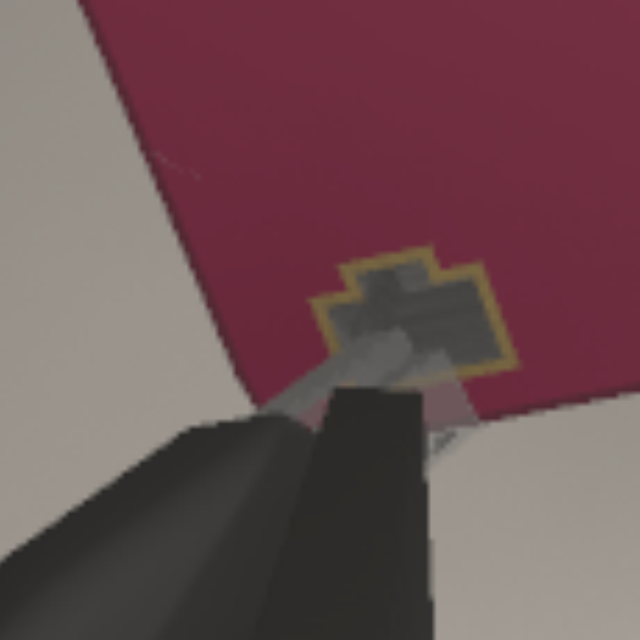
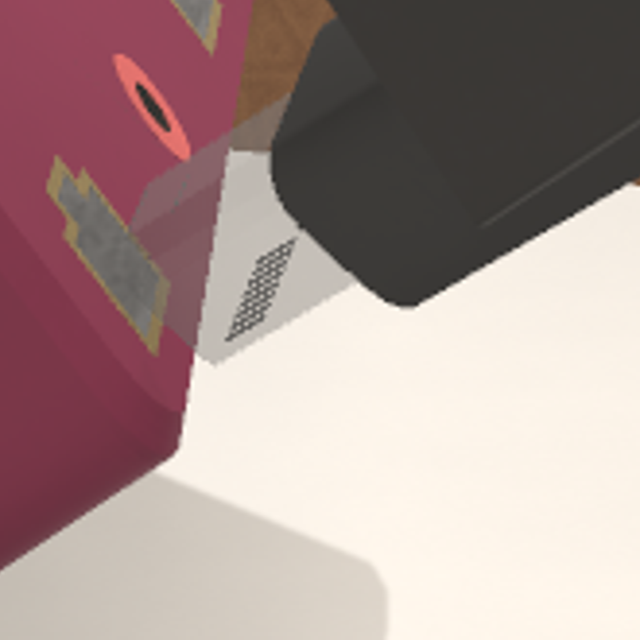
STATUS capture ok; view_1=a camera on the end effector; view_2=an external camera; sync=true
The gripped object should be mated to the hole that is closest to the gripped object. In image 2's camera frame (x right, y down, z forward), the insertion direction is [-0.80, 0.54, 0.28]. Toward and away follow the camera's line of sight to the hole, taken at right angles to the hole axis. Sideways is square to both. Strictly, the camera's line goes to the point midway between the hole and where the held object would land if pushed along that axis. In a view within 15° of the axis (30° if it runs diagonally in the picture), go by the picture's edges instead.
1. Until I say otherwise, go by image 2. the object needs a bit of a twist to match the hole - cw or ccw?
cw
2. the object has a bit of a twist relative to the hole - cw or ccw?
ccw
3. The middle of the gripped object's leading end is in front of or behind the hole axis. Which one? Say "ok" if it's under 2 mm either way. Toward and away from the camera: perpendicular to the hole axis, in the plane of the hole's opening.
ok
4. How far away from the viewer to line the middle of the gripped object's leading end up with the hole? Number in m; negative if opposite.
-0.0005
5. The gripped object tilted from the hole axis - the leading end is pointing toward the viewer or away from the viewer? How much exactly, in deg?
away, 27°
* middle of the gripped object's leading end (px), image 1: (414, 394)
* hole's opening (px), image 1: (414, 332)
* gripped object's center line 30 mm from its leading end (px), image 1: (124, 615)
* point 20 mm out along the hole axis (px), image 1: (345, 478)
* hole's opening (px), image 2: (117, 260)
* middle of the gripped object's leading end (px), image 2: (198, 269)
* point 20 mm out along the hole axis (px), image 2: (388, 76)
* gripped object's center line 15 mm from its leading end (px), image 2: (367, 166)
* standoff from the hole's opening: 0.0037 m
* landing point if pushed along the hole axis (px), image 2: (148, 303)
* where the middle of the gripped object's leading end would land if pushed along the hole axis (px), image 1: (426, 369)
